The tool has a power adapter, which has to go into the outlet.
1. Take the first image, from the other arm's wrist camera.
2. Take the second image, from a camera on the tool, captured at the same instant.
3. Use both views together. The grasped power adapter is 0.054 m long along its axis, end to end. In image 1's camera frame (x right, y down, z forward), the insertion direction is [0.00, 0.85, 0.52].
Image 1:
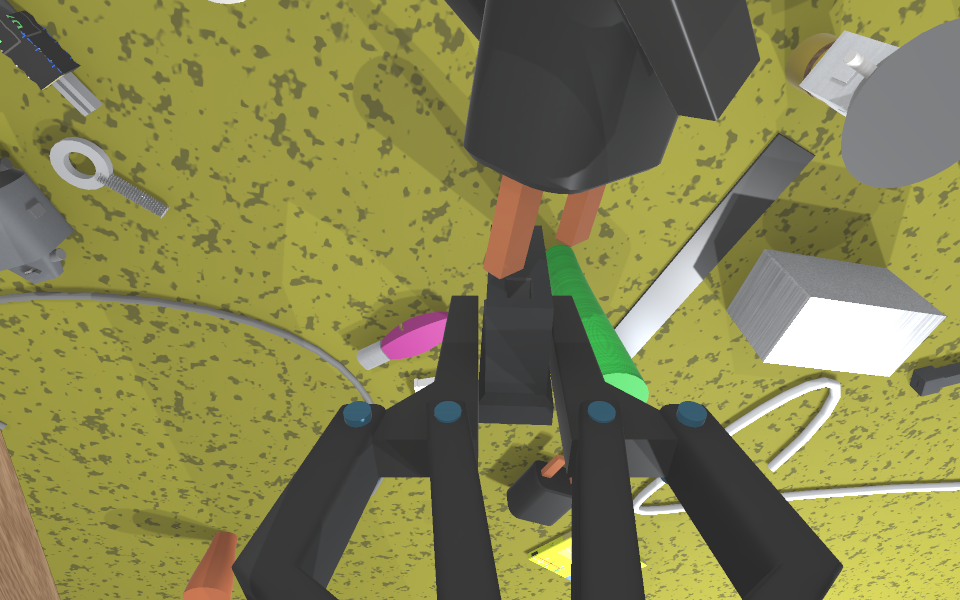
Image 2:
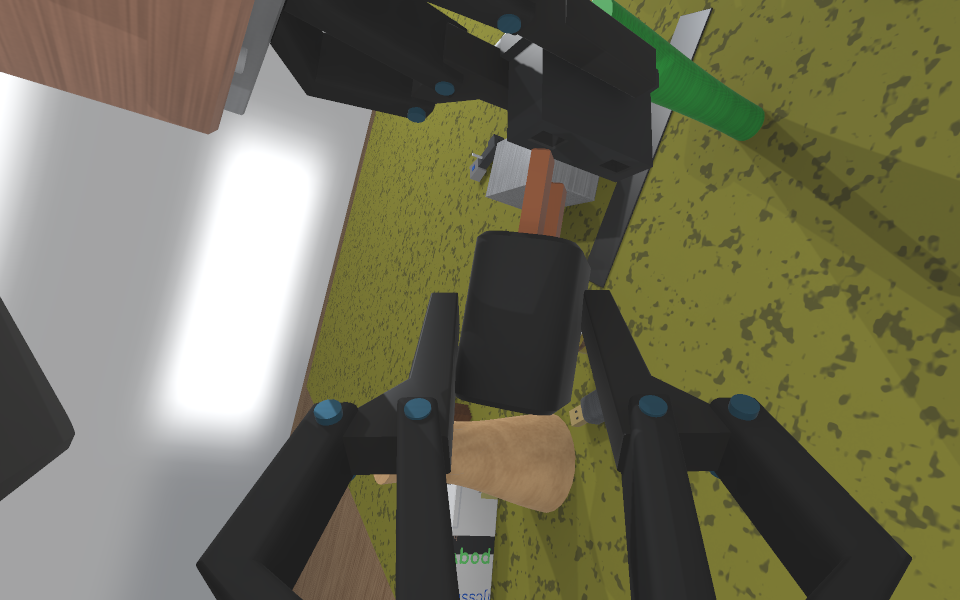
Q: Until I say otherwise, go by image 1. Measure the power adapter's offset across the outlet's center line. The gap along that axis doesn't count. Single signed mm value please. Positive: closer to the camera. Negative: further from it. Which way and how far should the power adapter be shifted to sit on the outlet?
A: -6.2
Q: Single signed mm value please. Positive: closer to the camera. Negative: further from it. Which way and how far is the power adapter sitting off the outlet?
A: 6.2
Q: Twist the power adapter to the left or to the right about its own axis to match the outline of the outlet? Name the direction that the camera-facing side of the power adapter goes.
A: Right
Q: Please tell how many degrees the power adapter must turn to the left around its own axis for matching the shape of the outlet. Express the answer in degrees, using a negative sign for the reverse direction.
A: -40
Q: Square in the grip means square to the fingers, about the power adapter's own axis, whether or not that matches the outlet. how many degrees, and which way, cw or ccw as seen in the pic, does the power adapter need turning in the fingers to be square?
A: 15° cw
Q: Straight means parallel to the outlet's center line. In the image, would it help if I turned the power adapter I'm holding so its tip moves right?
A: Yes
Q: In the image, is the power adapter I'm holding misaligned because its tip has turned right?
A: No
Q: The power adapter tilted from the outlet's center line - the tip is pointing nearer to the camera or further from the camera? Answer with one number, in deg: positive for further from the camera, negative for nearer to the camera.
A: 2
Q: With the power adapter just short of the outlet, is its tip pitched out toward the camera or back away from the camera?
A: Back away from the camera
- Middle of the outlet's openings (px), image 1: [517, 260]
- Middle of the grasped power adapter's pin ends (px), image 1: [539, 254]
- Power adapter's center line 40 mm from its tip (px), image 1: [604, 18]
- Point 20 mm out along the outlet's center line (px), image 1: [522, 163]
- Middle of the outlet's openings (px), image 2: [582, 154]
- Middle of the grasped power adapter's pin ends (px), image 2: [551, 170]
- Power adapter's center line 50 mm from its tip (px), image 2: [517, 384]
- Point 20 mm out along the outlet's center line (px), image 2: [583, 235]
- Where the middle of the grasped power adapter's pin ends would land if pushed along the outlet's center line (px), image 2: [551, 152]
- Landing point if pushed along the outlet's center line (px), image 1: [538, 276]
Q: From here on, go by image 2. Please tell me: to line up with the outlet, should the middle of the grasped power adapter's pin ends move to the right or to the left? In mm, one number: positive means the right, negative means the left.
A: 7.3
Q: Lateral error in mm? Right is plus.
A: -7.3 mm
